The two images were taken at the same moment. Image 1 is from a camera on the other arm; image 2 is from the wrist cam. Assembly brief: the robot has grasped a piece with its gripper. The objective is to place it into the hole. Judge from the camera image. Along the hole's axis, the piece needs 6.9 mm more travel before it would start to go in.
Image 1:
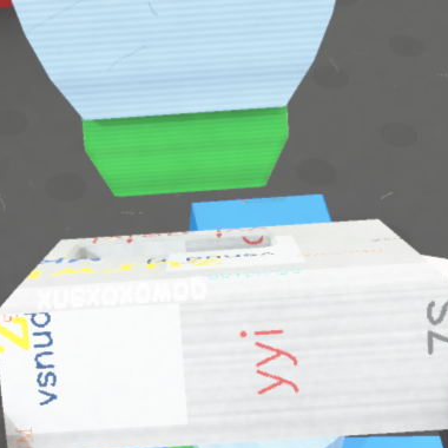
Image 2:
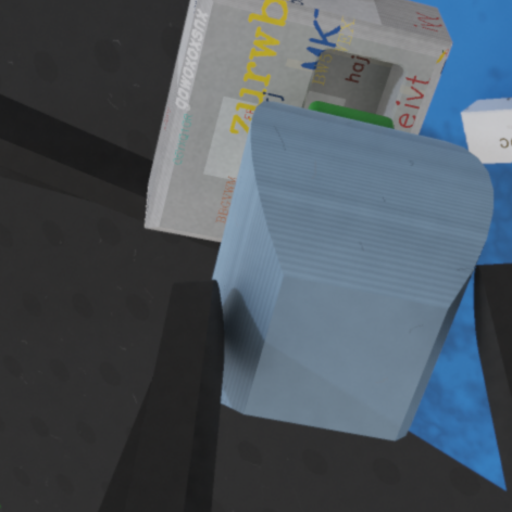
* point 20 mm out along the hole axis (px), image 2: (358, 190)
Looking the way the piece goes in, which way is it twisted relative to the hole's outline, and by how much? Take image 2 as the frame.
Counterclockwise, 2°
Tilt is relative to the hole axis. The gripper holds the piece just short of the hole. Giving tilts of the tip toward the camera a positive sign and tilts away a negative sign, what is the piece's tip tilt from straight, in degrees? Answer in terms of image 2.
-2°
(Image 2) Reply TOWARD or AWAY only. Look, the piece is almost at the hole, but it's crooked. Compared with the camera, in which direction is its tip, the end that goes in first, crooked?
AWAY
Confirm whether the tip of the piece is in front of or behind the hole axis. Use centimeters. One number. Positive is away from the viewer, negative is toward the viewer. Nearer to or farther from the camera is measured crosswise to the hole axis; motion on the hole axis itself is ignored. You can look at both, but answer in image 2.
+0.14
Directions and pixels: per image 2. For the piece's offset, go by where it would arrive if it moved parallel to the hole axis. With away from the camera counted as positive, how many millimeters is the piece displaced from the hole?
1.4 mm
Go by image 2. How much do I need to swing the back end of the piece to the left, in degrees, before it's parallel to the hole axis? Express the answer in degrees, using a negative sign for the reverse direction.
-4
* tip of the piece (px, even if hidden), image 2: (333, 157)
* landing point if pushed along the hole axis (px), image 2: (329, 135)
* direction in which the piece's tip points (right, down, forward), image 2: [-0.04, -0.57, 0.82]
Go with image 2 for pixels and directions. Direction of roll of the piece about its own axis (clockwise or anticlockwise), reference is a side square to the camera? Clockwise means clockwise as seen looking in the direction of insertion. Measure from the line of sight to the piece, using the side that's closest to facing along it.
clockwise
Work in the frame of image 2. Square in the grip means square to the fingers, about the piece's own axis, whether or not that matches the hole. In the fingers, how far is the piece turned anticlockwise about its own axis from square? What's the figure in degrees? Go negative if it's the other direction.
-18
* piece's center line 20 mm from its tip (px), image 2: (336, 227)
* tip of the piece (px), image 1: (189, 184)
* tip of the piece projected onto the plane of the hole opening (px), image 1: (193, 245)
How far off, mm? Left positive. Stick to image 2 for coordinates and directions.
2.6 mm
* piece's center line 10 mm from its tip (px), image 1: (183, 94)
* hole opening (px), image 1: (172, 244)
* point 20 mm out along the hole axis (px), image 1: (159, 66)
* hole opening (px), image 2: (344, 123)
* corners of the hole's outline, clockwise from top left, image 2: (323, 47), (408, 68), (363, 193), (283, 176)
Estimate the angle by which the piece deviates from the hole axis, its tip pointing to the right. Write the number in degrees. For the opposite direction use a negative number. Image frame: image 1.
0
